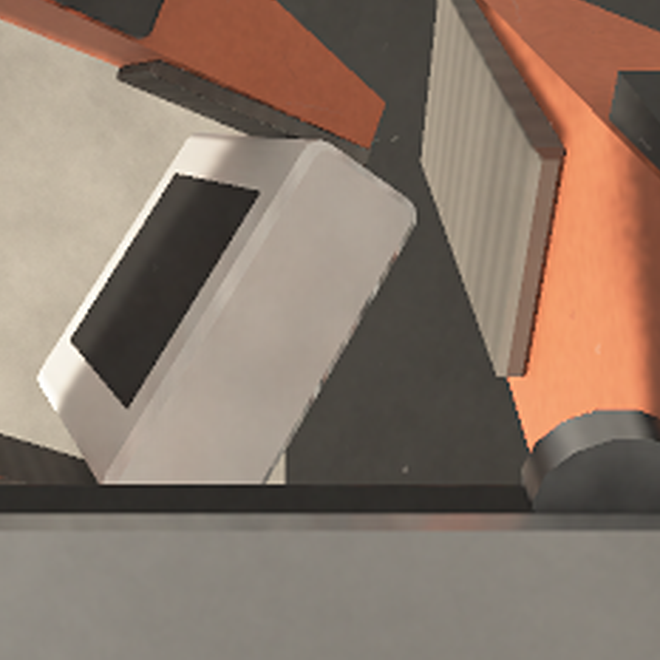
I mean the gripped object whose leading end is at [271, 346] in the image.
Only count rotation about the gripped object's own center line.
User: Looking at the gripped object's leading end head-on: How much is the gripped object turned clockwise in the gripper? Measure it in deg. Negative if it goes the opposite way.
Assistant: 12
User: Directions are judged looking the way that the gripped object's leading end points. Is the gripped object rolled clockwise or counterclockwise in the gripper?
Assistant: Counterclockwise
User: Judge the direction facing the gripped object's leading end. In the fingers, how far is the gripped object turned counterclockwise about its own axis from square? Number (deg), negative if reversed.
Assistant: -12
